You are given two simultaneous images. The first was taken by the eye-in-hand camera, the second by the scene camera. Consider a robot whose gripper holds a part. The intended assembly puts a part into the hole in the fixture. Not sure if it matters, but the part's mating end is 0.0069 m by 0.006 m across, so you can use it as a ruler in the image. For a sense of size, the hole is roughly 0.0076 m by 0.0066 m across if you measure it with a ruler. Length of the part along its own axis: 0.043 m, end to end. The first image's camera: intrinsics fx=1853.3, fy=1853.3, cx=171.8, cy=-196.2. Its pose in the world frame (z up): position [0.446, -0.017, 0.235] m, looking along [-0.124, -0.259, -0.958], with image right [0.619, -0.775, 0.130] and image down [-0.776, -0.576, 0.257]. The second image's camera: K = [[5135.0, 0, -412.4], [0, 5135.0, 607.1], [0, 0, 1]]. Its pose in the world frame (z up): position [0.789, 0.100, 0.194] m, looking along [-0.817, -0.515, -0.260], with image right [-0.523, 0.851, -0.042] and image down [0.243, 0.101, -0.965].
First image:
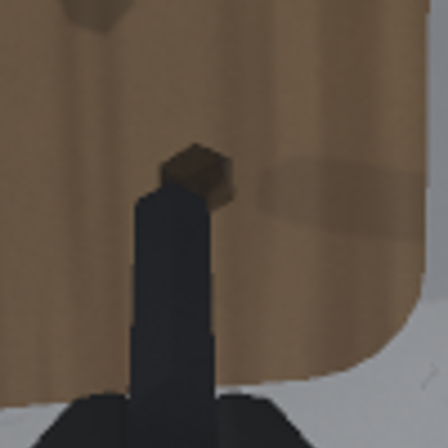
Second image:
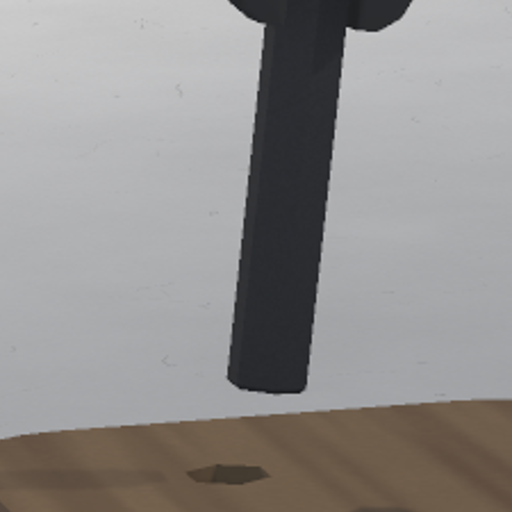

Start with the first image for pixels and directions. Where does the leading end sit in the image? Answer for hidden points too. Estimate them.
x=172, y=215
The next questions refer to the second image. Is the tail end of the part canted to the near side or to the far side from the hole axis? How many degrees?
far side, 4 degrees
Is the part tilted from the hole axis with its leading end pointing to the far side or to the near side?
near side
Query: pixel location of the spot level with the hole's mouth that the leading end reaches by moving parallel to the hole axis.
x=266, y=474
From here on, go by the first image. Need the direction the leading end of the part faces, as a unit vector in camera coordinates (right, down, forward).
[0.00, -0.30, 0.95]
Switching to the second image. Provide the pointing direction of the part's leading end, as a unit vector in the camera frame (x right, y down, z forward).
[-0.08, 0.98, 0.20]
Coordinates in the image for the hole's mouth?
x=228, y=474
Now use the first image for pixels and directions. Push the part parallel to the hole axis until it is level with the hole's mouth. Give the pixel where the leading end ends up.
x=161, y=175
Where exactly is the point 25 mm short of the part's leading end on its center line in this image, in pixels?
x=172, y=400
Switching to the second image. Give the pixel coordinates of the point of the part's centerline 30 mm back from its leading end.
x=304, y=32
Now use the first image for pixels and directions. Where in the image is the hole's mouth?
x=196, y=182
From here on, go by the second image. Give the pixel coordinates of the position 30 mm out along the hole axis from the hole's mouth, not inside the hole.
x=224, y=123
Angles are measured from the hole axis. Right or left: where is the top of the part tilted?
right
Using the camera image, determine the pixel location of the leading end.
x=265, y=388
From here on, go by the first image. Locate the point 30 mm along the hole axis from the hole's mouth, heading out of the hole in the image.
x=256, y=373
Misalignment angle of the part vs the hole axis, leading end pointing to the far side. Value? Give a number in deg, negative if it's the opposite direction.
0
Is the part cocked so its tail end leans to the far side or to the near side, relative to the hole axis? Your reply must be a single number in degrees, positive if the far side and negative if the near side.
0
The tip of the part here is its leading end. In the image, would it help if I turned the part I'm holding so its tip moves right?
No
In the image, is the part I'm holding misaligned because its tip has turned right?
Yes
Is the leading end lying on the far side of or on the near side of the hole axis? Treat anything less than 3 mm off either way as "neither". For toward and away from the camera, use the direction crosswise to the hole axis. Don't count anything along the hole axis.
neither
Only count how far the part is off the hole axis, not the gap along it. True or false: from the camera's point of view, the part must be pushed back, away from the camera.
True
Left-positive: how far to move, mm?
-2.7 mm
